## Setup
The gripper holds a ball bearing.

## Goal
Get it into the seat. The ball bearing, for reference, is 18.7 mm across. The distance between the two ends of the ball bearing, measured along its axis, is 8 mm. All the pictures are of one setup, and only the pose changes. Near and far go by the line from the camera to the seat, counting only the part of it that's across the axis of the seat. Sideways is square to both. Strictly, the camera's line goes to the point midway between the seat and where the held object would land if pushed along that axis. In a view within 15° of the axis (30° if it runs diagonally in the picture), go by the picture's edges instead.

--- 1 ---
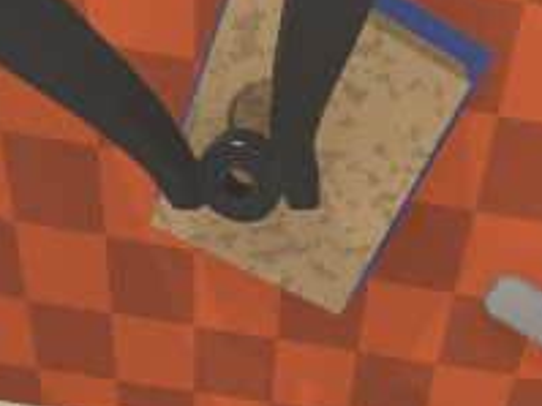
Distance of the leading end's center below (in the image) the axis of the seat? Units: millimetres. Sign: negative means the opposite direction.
8
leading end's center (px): (246, 169)

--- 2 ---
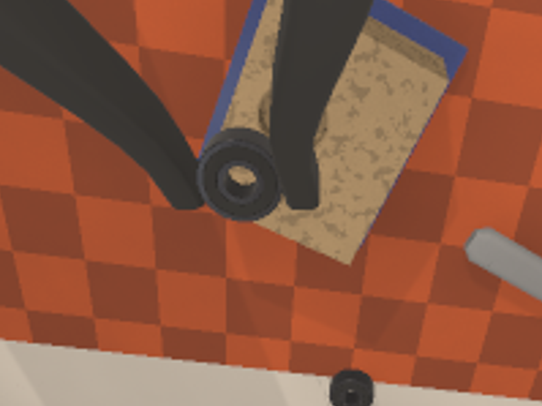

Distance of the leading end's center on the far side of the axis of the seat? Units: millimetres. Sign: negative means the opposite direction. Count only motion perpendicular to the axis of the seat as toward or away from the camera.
-1
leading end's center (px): (244, 168)

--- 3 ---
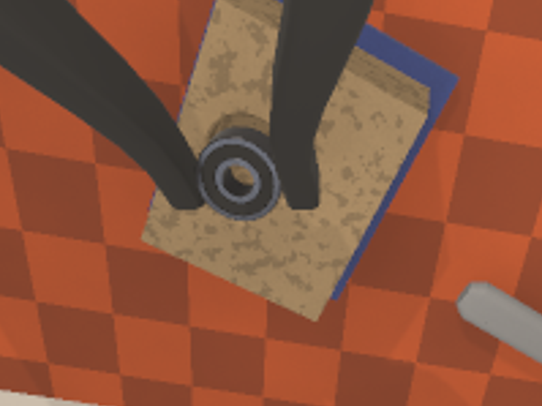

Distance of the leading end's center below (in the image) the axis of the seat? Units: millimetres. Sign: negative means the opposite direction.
-1
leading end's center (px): (246, 168)

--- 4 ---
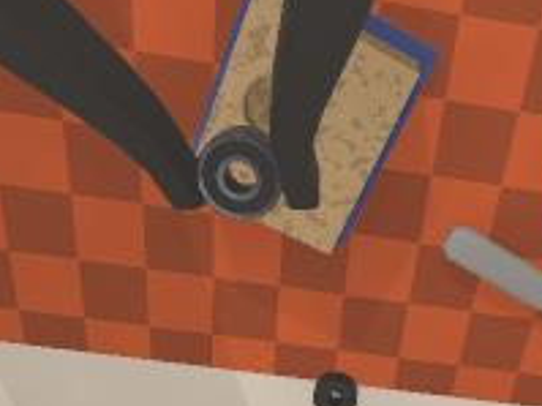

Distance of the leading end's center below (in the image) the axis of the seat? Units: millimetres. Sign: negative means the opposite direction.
0
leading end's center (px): (245, 168)

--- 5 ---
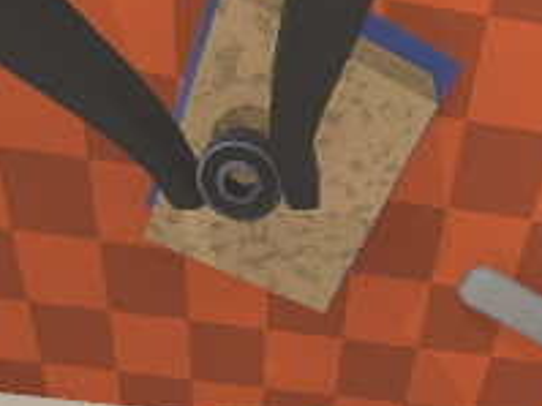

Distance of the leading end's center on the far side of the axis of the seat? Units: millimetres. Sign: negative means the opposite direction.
0
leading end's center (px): (245, 168)

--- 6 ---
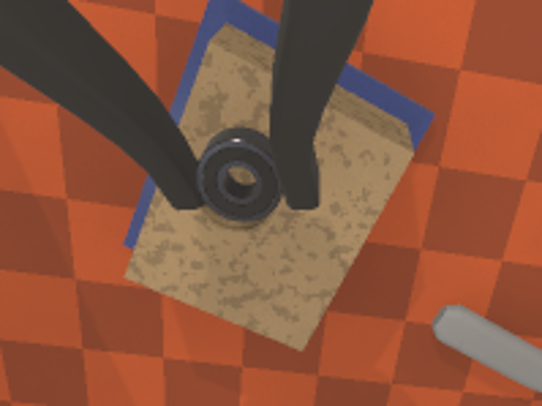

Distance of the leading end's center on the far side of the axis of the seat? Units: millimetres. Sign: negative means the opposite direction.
-10
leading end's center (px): (244, 169)
